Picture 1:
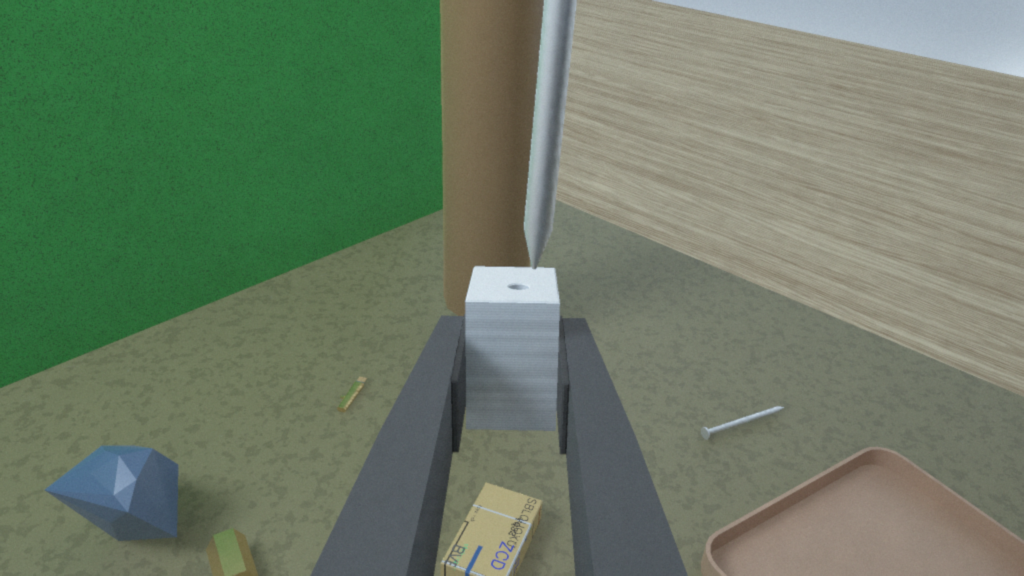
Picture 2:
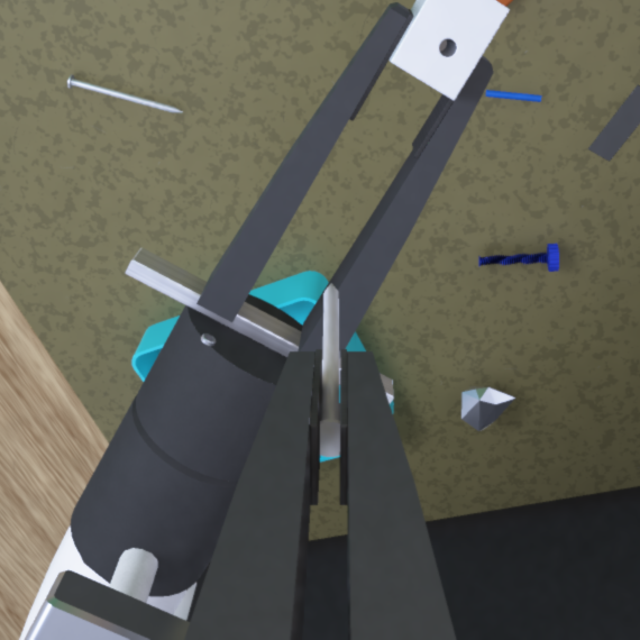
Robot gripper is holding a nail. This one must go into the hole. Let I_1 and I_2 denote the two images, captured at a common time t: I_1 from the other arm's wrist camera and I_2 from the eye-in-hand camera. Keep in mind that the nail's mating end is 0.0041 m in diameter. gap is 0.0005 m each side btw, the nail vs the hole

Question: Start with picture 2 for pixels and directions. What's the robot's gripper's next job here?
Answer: Tilt the nail's tail end 7 deg toward the top of the picture, pivoting on its tip. Shift the nail 34 mm to the right and 63 mm toward the top of the picture. Then push it straight in.
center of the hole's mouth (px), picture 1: [518, 286]
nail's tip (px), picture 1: [534, 268]
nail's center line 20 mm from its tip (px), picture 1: [547, 130]
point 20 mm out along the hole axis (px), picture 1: [520, 206]
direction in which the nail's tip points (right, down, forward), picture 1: [-0.08, 0.92, 0.39]
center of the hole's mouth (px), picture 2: [448, 48]
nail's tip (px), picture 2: [331, 284]
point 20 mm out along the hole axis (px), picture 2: [457, 52]
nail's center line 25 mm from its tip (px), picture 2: [331, 326]
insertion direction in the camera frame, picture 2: [-0.01, -0.35, 0.94]
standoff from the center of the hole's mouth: 25 mm
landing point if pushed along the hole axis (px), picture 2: [332, 258]
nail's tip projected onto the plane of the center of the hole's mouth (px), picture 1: [530, 423]

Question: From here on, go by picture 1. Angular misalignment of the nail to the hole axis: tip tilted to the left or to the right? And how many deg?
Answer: 4 deg left
